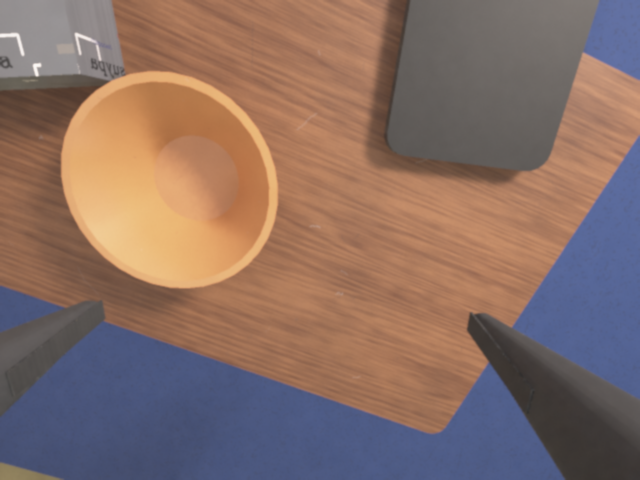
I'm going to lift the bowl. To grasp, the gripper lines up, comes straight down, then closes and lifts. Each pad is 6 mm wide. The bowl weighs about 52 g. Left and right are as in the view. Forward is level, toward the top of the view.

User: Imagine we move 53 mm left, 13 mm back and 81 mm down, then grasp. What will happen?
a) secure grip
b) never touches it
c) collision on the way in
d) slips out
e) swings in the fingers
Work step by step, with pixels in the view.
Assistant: Open fingertips: [102, 253] and [301, 260]
Their height above the table: 7 mm
Way in: clear.
The fingers overlap it by 28 mm from their tips.
They meet a corner or a slope.
That's too steep for friction to hold.
Answer: d
